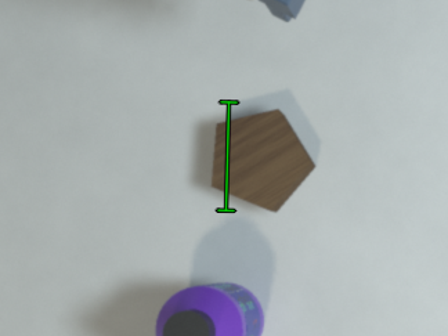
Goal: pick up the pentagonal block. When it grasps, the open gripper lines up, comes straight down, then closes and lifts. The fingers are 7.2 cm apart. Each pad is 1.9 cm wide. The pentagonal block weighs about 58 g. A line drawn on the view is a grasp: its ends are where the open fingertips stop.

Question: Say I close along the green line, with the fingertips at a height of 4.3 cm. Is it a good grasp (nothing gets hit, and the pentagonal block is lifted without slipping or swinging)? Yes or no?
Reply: No
